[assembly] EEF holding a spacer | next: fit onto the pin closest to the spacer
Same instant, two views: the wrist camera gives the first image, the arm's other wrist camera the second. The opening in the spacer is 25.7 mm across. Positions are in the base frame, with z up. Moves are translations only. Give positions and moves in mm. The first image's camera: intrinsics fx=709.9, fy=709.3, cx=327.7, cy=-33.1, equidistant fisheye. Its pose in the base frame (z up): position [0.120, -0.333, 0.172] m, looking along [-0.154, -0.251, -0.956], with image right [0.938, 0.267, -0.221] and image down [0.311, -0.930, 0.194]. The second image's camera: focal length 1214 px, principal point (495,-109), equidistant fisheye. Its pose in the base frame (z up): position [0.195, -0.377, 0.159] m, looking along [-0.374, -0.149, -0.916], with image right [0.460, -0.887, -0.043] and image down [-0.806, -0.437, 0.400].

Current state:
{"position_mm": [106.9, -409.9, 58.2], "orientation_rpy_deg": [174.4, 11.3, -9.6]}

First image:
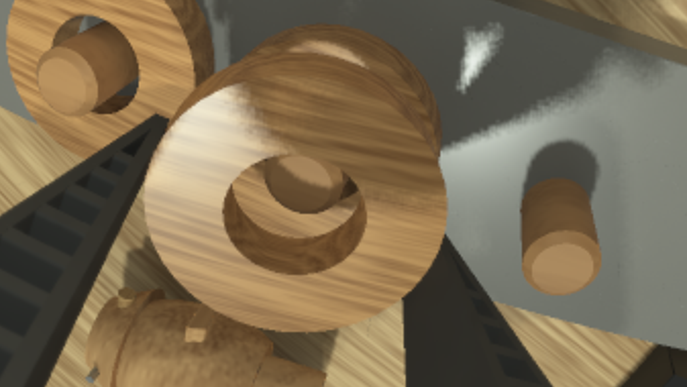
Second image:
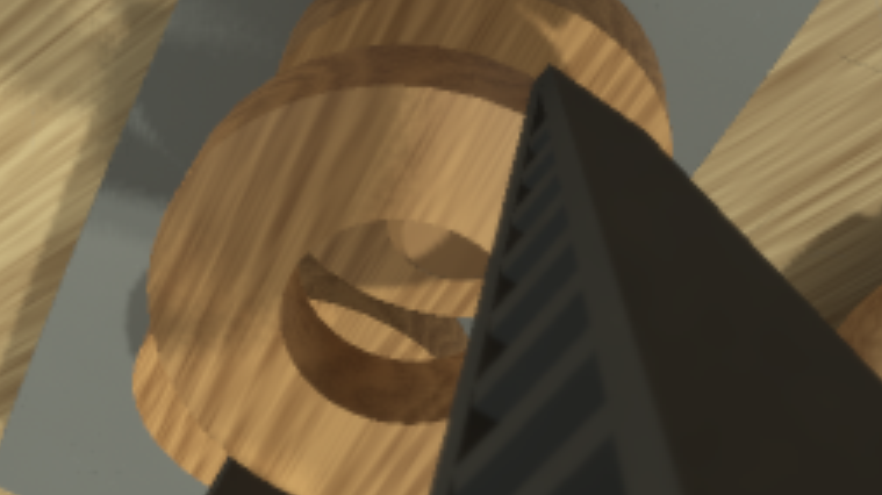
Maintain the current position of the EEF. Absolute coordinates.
[106.9, -409.9, 58.2]
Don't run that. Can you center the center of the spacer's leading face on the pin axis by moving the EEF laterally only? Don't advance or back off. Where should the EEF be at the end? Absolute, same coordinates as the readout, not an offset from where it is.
[106.6, -415.3, 58.2]
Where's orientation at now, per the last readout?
[174.4, 11.3, -9.6]
